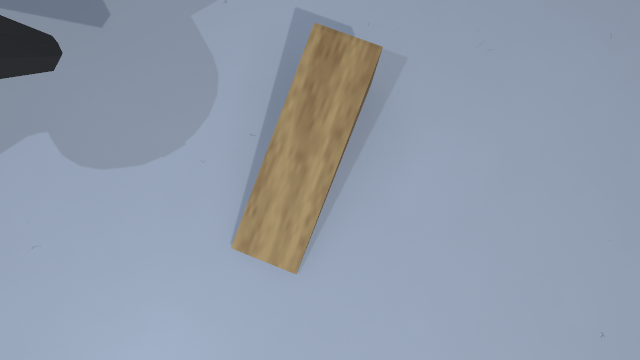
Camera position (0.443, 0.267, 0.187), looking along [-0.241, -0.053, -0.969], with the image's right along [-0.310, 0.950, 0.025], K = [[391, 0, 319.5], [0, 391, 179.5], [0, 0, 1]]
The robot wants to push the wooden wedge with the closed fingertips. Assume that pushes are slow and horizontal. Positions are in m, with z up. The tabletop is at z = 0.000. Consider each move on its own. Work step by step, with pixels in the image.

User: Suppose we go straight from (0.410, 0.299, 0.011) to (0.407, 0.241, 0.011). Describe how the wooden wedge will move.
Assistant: Center of mass: (316, 127)
Path: (402, 229) to (283, 183)
Looking along the push, its line passes 0.031 m left of the center of mass.
Pushing on the left turns it clockwise.
Answer: It slides, and turns clockwise by about 30° (seen from above).

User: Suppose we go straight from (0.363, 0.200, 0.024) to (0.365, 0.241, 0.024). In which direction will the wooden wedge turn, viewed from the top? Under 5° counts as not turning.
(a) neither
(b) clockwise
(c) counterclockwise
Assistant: Center of mass: (316, 127)
Path: (229, 62) to (311, 92)
Looking along the push, its line passes 0.010 m left of the center of mass.
Pushing on the left turns it clockwise.
Answer: b

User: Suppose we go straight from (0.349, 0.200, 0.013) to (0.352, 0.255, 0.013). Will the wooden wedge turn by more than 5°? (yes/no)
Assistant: Center of mass: (316, 127)
Path: (243, 51) to (347, 89)
Looking along the push, its line passes 0.024 m left of the center of mass.
Pushing on the left turns it clockwise.
Answer: yes

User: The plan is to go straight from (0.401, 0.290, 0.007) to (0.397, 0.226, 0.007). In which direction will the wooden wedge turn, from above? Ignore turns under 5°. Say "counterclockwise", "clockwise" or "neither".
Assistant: Center of mass: (316, 127)
Path: (386, 205) to (261, 157)
Looking along the push, its line passes 0.023 m left of the center of mass.
Pushing on the left turns it clockwise.
Answer: clockwise
